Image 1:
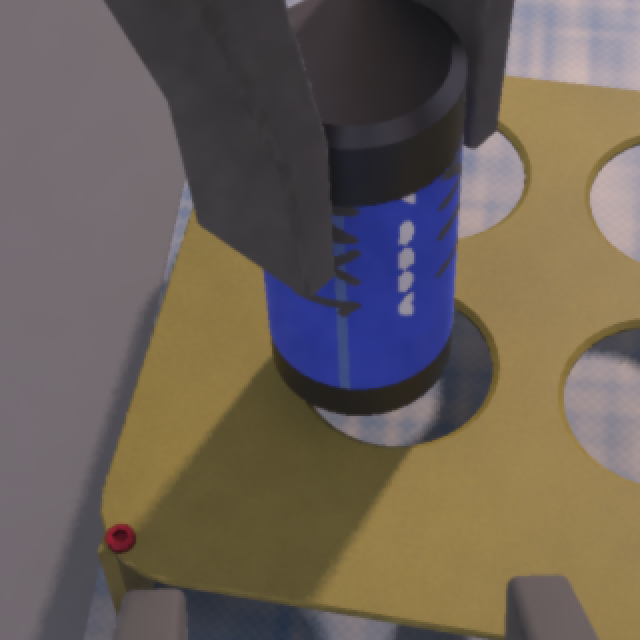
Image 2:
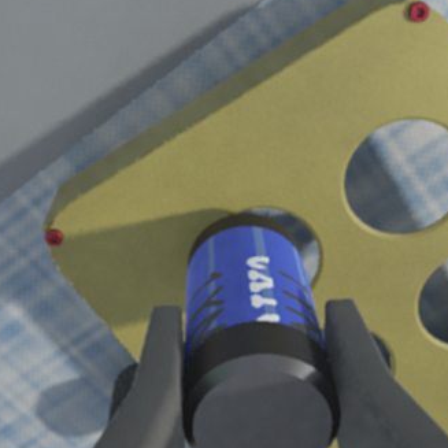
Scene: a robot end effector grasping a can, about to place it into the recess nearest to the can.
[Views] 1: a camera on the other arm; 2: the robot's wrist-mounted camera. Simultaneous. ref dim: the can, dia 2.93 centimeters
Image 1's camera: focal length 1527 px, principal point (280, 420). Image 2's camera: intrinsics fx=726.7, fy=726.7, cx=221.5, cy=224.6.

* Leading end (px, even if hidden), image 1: (361, 349)
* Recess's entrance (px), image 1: (396, 363)
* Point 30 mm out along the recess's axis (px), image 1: (400, 247)
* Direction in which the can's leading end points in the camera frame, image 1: [0.06, 0.55, 0.83]
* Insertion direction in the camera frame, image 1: [0.04, 0.55, 0.83]
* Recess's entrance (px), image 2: (260, 263)
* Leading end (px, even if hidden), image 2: (243, 261)
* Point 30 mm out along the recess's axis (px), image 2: (270, 324)
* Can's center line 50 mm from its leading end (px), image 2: (257, 379)
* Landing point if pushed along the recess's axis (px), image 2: (242, 251)
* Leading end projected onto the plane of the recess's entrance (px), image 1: (361, 368)
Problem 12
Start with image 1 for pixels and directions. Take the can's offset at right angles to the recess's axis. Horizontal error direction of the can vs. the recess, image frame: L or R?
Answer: L
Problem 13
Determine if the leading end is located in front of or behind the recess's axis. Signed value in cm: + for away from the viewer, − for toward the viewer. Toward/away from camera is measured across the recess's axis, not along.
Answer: -0.1
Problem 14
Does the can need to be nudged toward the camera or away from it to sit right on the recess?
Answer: Away from it
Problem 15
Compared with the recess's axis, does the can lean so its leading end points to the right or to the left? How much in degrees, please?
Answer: Right, 0.8 deg
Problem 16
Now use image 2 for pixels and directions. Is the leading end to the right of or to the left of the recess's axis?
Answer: Left
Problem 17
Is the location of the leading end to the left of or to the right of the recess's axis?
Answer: Left
